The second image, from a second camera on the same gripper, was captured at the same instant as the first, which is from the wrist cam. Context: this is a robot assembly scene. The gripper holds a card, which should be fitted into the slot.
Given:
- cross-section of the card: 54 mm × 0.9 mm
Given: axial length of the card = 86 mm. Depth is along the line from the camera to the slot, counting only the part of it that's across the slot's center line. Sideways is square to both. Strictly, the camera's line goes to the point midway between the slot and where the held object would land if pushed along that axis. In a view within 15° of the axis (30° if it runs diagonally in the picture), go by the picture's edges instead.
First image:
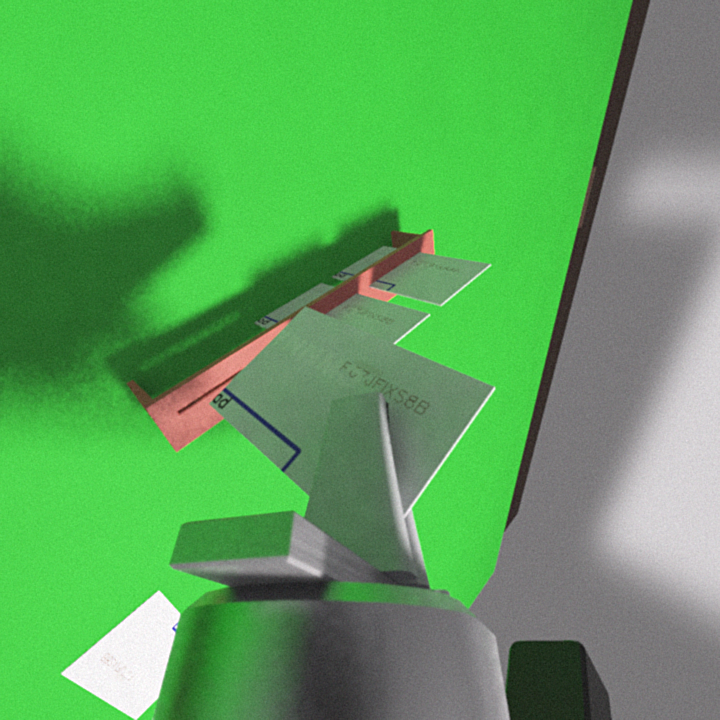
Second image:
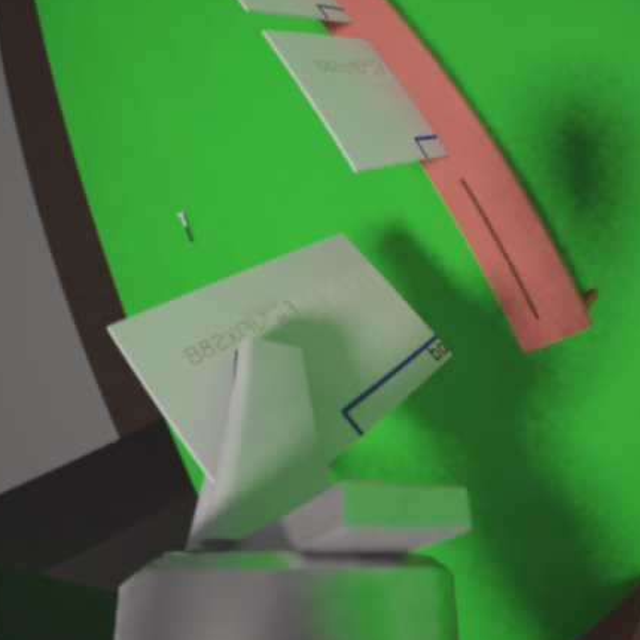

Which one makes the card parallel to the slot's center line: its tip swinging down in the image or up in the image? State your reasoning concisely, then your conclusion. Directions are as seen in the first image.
Tip at (259, 352)
50 mm back along its center line: (345, 406)
If it were straight, that would be at (348, 400)
The difference has a component of 6.9 px down in the image
At about 3.19 px/mm, that's 6.9 / 3.19 = 2.2 mm
Its rear end leans asin(2.2 / 50) = 3° that way, so its tip points up in the image
=> Down
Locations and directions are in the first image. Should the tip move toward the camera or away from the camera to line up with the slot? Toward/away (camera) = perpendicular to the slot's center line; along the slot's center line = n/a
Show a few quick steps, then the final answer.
The first image: tip at (259, 352), slot at (231, 378)
The second image: tip at (395, 292), slot at (500, 248)
Let g be the gap along the axis, d the offset away from the first image's camera, and s the offset downward in the first image
s ≈ -15.8 mm
In the first image it looks 3.0 mm out along the axis: 0.6 g + 0.8 d + 0.05 s = 3.0
In the second image it looks 36.1 mm out along the axis: 0.44 g - 0.8 d - 0.4 s = 36.1
Solving: g = 32.3 mm, d = -19.5 mm
=> Away
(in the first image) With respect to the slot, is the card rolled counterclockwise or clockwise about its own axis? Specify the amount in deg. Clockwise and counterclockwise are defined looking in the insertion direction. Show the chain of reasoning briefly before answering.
Across its tip, its midline runs from (211, 401) to (303, 309)
Matched to the slot, that would run from (201, 389) to (309, 322)
So it's rolled about 16° counterclockwise
=> 16 deg counterclockwise
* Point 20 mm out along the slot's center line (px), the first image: (253, 393)
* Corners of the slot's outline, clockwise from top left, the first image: (179, 410), (274, 348), (275, 351), (181, 413)
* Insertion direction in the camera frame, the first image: [-0.72, -0.31, 0.62]
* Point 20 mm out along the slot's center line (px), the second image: (477, 263)
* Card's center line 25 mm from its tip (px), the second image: (349, 320)
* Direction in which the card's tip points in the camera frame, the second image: [0.73, -0.33, 0.60]
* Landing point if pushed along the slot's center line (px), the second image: (443, 266)
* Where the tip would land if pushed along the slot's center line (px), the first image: (219, 331)
